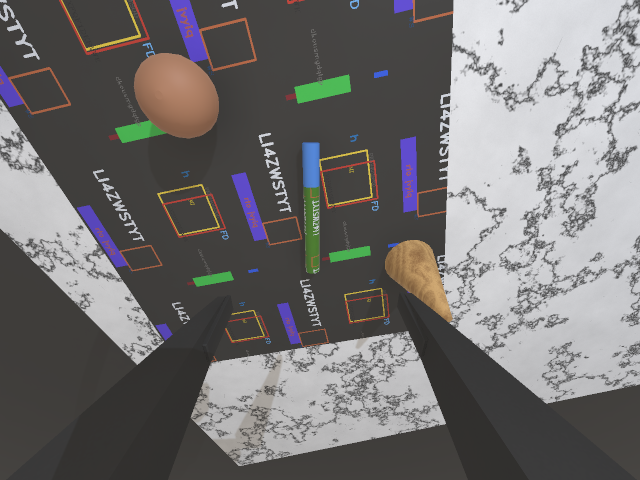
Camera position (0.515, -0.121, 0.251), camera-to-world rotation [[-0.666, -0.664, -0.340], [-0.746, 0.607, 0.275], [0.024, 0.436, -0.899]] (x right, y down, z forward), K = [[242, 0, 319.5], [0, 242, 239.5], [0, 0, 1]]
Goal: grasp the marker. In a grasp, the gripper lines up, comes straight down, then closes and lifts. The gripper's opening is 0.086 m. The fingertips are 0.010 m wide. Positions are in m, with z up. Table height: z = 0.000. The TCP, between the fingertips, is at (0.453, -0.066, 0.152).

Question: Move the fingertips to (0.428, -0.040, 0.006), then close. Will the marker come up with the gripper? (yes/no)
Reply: yes

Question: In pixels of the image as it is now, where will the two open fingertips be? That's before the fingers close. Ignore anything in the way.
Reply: (274, 240) and (350, 239)

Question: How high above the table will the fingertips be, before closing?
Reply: 0.006 m
